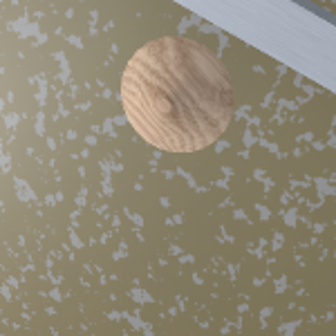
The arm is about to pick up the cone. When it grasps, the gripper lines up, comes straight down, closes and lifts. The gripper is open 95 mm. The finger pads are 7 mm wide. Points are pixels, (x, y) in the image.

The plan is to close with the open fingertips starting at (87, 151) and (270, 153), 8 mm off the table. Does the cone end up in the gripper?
No.
